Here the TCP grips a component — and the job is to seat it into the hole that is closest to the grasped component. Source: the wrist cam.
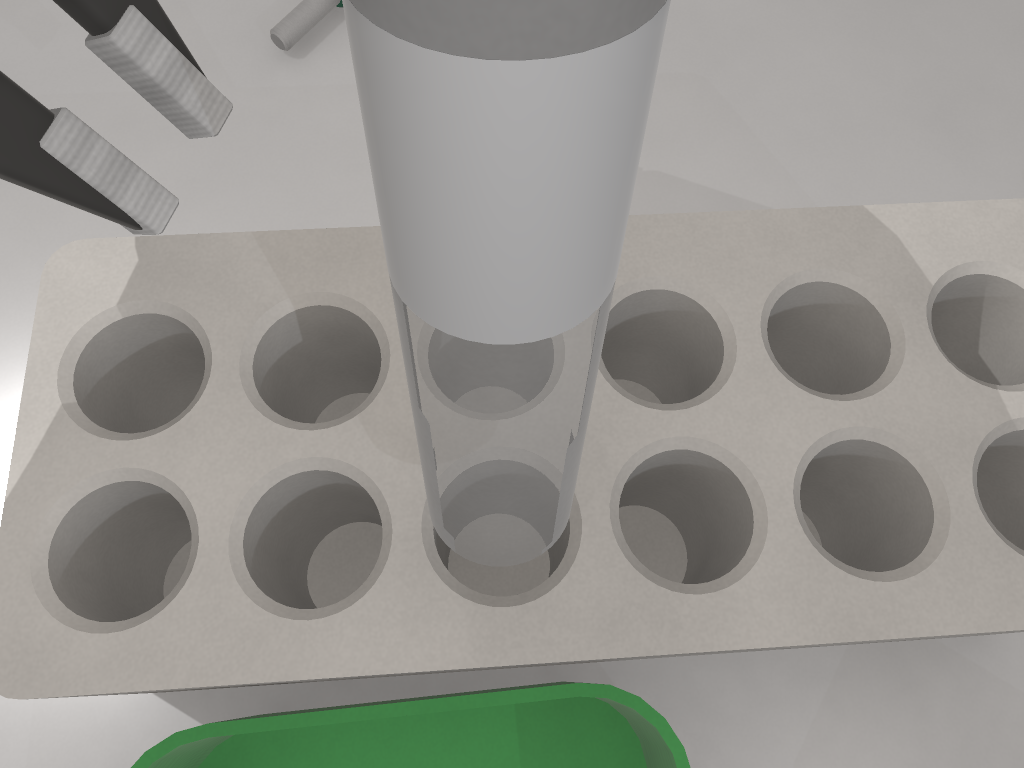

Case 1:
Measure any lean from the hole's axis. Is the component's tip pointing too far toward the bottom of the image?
Yes

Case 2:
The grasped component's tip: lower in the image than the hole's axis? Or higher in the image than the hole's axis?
Higher

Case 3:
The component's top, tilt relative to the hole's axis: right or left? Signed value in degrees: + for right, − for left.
0

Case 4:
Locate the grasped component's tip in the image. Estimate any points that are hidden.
(500, 500)

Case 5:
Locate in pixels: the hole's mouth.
(501, 524)

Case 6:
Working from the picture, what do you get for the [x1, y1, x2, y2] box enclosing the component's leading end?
[436, 444, 563, 561]

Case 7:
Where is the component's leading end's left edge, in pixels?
(435, 500)

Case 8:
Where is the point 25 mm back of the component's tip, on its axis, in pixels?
(500, 424)

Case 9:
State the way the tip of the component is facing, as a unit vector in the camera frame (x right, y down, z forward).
[-0.02, 0.55, 0.83]

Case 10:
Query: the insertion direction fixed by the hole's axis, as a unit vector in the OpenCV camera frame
[-0.02, 0.35, 0.94]

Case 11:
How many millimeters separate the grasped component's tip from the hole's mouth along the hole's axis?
Can't tell exactly from nearly end-on: roughly 3 to 18 mm. A side view would settle it.

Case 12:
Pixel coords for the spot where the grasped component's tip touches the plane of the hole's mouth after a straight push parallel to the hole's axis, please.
(499, 513)
